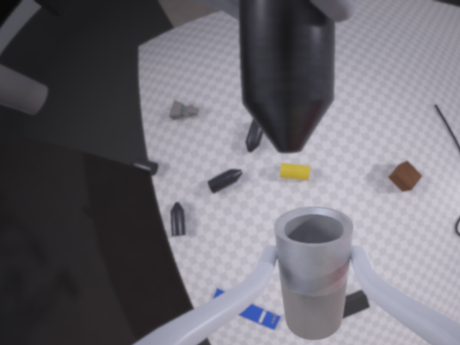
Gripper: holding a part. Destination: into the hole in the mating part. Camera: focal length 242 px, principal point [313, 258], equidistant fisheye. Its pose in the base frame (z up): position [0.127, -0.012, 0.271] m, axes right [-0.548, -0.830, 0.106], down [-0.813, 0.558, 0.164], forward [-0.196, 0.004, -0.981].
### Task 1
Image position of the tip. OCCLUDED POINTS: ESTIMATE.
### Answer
[289, 150]
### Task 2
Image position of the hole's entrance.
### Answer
[313, 223]
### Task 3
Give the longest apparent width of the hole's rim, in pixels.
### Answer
61 px
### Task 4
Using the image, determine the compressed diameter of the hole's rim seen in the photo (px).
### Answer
30 px
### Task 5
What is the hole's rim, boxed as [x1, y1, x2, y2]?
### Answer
[283, 210, 344, 240]
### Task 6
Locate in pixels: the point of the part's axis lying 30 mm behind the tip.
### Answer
[287, 17]
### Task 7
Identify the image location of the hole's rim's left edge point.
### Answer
[283, 224]
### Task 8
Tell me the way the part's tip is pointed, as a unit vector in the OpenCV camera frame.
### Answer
[0.00, 0.79, 0.61]
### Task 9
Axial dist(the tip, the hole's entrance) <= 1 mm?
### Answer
no
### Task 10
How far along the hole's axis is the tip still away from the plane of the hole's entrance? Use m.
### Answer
0.0271 m
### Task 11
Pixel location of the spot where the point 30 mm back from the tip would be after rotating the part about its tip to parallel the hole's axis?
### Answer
[287, 17]
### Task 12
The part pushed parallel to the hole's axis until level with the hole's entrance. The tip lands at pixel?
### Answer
[294, 251]
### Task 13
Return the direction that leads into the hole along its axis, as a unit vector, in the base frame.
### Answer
[-0.76, 0.44, -0.47]
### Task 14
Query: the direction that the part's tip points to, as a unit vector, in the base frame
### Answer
[-0.76, 0.44, -0.47]
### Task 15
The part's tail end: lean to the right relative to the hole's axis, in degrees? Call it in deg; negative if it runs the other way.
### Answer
0
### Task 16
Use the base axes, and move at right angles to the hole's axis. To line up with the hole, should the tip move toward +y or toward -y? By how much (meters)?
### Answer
-y, 0.0095 m
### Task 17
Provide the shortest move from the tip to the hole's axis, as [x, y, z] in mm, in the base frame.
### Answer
[2.4, -9.5, -12.8]
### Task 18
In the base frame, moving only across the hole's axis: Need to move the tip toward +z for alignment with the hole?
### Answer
no
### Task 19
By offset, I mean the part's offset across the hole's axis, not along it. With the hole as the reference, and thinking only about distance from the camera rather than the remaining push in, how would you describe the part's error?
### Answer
Closer to the camera than the target
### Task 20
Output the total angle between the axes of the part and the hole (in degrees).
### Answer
0°
